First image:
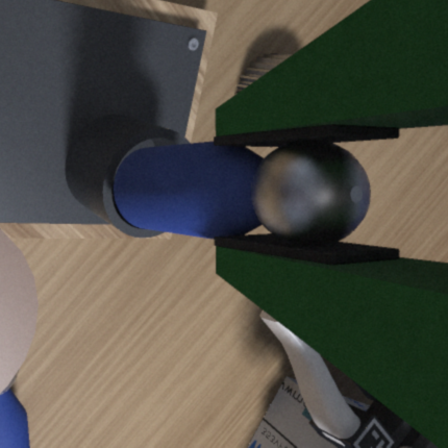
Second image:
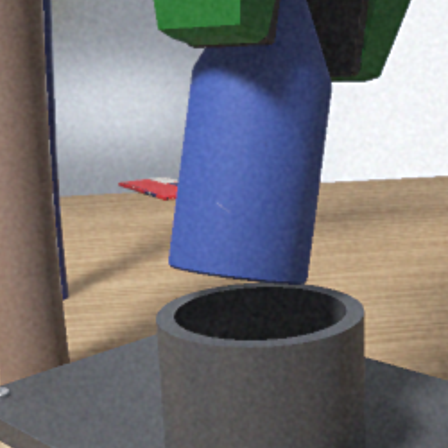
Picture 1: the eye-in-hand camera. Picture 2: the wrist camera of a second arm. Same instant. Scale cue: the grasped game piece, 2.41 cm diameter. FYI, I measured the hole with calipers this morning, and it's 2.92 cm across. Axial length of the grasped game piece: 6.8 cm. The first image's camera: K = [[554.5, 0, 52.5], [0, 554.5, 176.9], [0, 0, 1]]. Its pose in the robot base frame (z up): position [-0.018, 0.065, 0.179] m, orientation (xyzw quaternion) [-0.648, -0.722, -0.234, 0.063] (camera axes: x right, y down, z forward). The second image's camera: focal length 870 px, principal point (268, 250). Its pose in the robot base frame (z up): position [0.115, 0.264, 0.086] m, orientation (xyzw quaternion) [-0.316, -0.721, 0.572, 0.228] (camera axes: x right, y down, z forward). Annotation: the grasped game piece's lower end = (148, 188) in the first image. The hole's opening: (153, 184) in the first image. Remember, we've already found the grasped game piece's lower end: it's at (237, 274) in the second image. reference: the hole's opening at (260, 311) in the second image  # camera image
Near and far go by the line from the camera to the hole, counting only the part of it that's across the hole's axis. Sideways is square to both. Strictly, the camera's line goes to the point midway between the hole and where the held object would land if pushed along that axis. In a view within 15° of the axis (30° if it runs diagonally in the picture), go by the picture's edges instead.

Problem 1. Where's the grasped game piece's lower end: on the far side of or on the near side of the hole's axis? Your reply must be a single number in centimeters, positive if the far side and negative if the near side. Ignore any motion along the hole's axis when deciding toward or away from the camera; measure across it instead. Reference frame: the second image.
0.39
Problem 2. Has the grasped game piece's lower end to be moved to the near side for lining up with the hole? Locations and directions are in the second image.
yes
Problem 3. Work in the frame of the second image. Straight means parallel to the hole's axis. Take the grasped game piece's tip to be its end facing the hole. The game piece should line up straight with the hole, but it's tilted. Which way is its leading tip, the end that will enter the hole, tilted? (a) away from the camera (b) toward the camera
b
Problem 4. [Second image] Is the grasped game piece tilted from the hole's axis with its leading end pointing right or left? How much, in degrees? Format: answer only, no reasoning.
left, 10°
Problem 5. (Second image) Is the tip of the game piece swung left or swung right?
It's swung left.
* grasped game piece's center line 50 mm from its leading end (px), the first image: (278, 192)
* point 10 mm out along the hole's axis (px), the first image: (172, 193)
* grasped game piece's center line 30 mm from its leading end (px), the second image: (259, 100)
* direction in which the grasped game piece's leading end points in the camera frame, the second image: [-0.13, 0.99, 0.04]
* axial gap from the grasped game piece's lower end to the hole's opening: 0.55 cm
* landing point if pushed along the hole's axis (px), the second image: (238, 305)
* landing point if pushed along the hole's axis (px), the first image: (138, 183)
